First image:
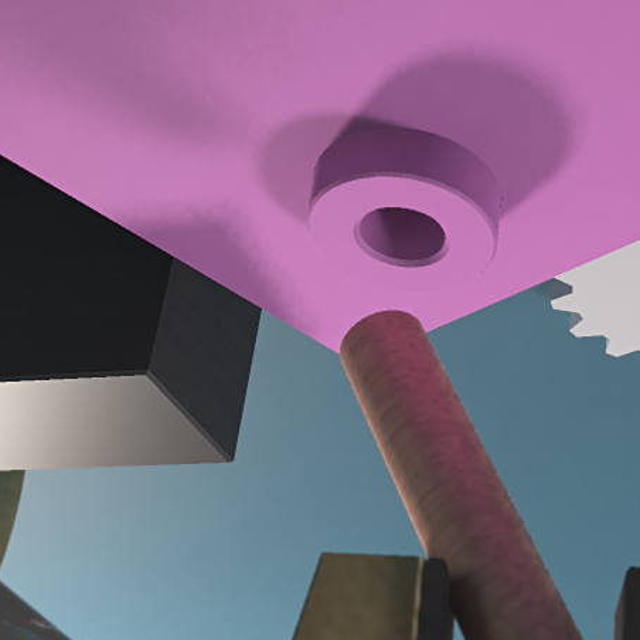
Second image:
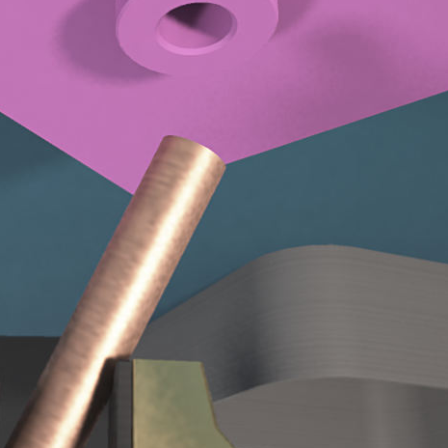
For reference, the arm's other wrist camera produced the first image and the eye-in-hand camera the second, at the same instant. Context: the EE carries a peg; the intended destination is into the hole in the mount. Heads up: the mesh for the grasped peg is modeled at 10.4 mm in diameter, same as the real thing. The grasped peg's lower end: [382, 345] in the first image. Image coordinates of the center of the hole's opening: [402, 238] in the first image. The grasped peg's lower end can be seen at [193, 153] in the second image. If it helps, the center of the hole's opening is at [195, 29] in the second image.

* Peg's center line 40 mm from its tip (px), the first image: [509, 610]
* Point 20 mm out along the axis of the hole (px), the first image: [384, 375]
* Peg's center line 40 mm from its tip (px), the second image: [71, 394]
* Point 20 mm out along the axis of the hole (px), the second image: [200, 148]
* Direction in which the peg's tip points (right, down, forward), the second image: [0.46, -0.89, 0.05]
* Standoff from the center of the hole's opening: 18.5 mm
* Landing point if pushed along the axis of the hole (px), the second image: [190, 47]
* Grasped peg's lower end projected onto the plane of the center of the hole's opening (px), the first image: [399, 216]
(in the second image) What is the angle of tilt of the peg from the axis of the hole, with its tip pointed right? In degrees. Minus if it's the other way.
28
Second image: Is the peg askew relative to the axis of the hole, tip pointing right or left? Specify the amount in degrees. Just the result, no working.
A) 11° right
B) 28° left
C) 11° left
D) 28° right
D
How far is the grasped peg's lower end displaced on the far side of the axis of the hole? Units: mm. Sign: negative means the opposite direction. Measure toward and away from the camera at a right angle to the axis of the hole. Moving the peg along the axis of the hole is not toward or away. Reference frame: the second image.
4.2
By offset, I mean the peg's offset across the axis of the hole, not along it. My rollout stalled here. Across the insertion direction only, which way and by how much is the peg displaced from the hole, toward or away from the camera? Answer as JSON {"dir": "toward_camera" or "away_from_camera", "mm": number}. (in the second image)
{"dir": "away_from_camera", "mm": 4.2}
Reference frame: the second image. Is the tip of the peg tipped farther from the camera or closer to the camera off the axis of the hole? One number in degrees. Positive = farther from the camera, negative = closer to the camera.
-9
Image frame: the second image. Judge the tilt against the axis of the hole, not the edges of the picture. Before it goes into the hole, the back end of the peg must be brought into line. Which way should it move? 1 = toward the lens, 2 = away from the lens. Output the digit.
1
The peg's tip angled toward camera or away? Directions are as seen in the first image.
away
